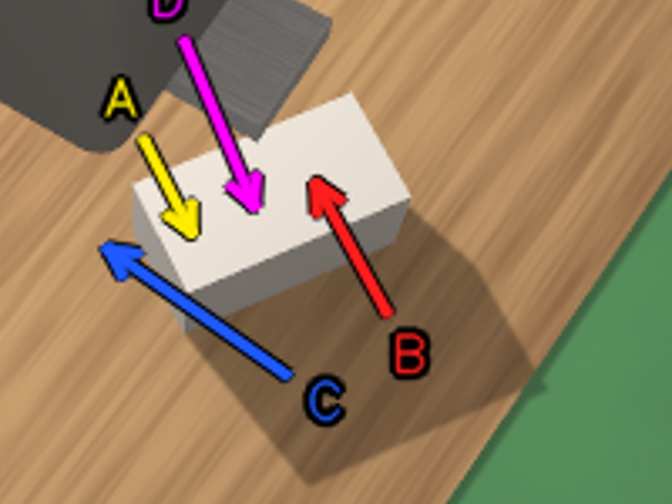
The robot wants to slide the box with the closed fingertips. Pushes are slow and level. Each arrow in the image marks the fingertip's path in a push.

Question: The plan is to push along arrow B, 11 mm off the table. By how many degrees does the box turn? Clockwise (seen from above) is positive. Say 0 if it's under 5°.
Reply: -39

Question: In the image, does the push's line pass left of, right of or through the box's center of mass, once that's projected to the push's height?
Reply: Right of it

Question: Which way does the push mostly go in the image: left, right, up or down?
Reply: up
